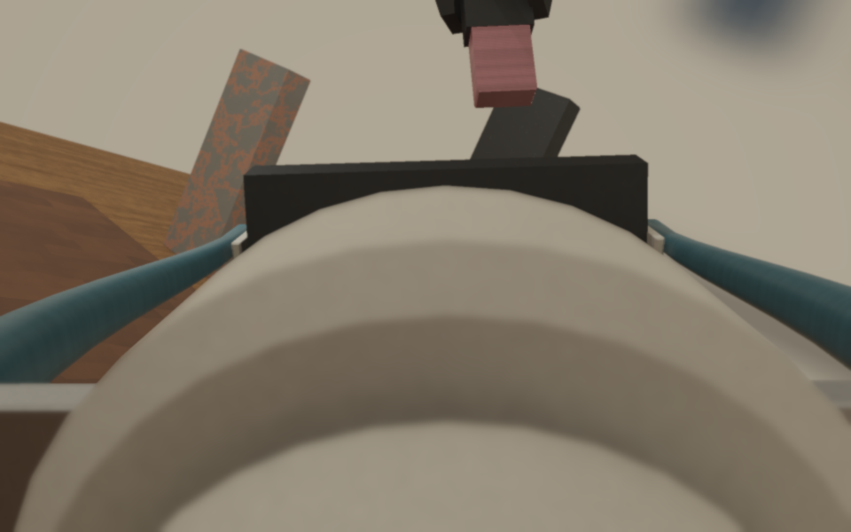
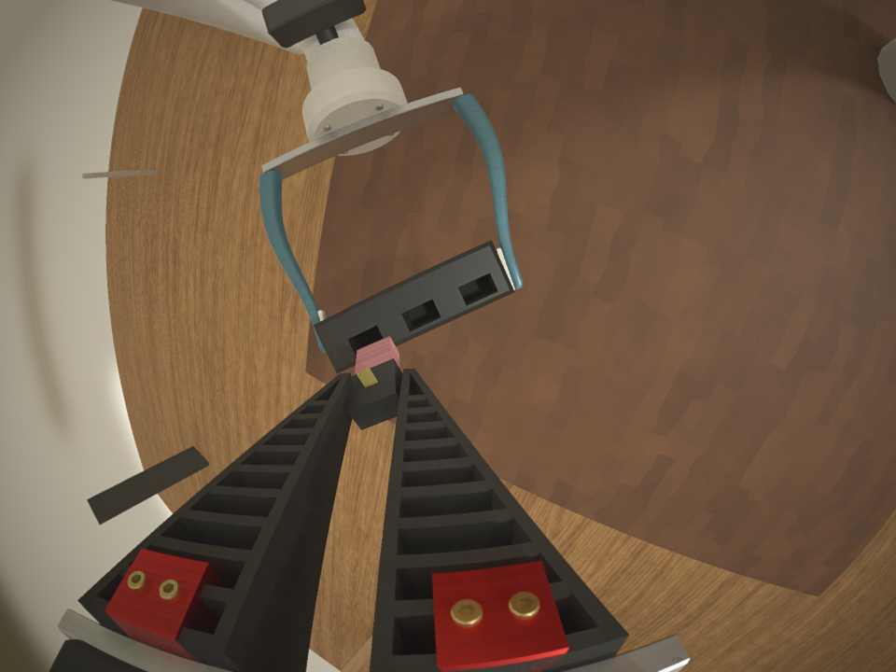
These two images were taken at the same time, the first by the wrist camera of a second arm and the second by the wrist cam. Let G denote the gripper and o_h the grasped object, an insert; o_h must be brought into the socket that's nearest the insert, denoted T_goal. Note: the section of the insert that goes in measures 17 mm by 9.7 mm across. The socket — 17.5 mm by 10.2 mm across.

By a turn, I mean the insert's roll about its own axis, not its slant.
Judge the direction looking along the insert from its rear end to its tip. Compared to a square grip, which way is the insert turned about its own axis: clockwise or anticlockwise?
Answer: Anticlockwise
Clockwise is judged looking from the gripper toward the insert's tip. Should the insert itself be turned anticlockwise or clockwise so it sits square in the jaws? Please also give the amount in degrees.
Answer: Clockwise, 19°
